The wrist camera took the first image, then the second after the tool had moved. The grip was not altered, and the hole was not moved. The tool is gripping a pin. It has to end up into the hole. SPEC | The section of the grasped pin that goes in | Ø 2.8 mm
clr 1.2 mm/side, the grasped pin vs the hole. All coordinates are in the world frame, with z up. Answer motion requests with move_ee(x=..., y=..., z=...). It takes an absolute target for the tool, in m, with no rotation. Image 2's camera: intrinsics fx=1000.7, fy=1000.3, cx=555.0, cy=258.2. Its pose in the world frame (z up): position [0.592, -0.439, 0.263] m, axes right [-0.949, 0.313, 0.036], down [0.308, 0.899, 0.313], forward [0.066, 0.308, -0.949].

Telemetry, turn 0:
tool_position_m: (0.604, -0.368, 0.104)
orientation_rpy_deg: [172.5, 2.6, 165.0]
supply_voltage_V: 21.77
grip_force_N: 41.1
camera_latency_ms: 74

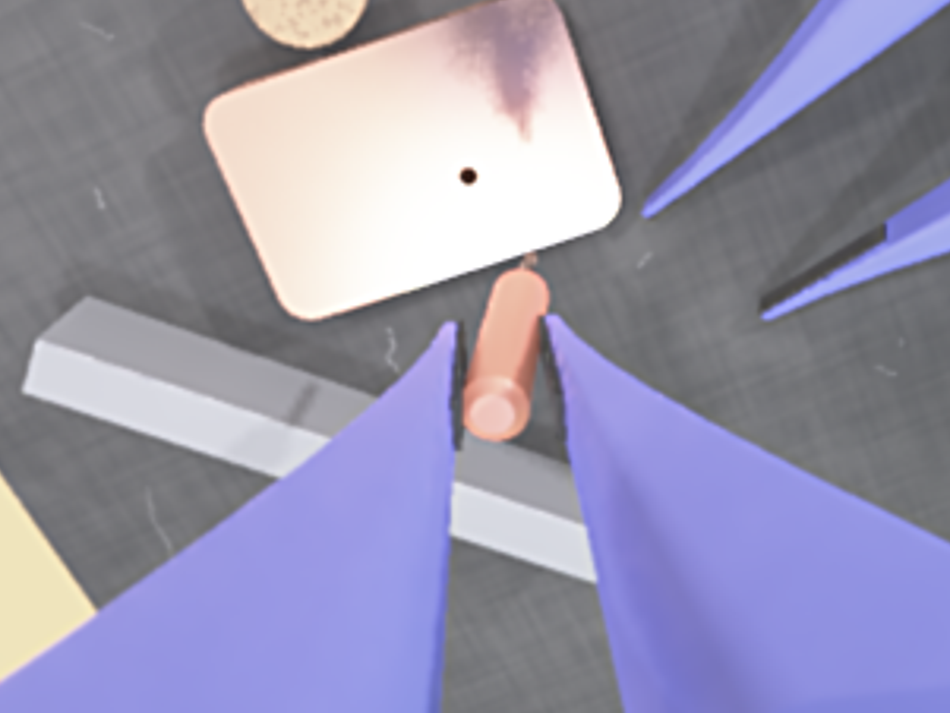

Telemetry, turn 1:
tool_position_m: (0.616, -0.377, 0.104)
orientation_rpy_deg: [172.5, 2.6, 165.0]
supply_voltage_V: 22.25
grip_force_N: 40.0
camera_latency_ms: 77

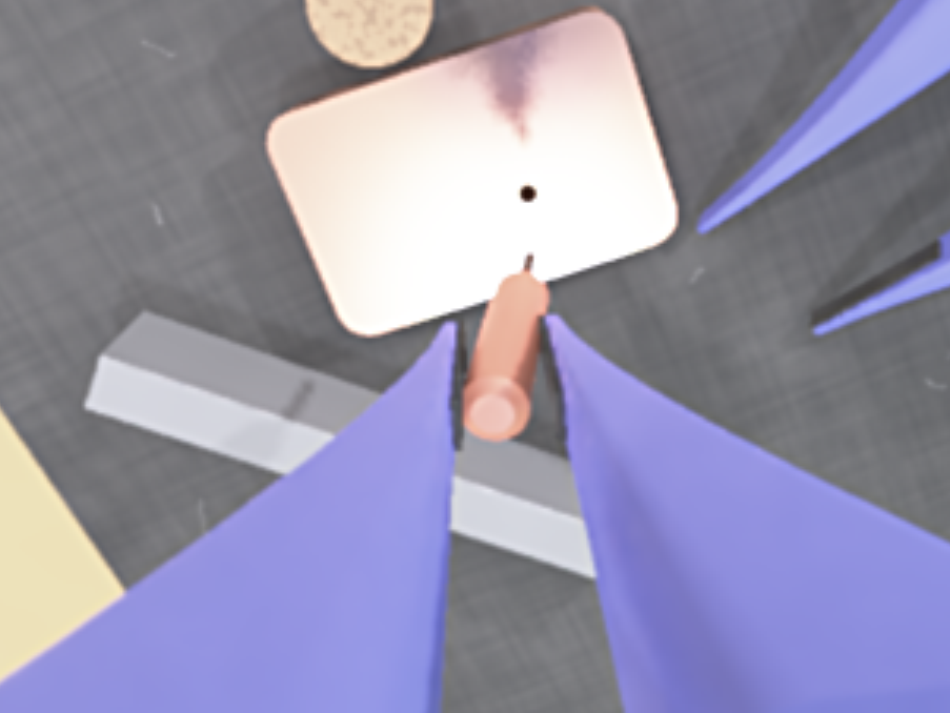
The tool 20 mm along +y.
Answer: move_ee(x=0.616, y=-0.357, z=0.104)
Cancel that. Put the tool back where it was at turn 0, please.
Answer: move_ee(x=0.604, y=-0.368, z=0.104)
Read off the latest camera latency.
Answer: 77 ms
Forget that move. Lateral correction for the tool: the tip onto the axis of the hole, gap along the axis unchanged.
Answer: move_ee(x=0.615, y=-0.380, z=0.104)
